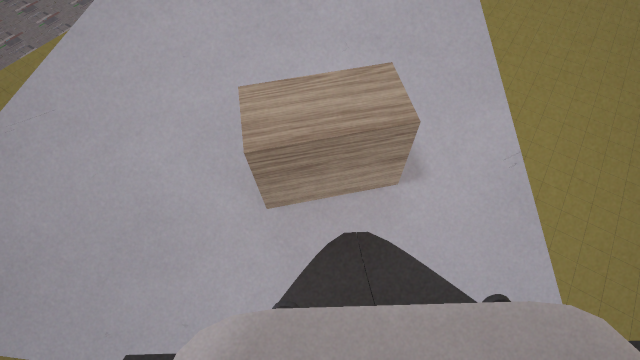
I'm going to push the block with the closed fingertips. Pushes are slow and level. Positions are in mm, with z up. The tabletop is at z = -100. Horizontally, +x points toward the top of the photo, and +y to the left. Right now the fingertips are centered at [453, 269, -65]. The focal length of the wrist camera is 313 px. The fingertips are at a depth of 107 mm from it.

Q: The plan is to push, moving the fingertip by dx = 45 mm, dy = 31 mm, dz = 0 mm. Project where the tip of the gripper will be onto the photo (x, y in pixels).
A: [276, 137]

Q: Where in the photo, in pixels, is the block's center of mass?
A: [325, 140]

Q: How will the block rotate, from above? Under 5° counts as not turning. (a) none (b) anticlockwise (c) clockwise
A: c
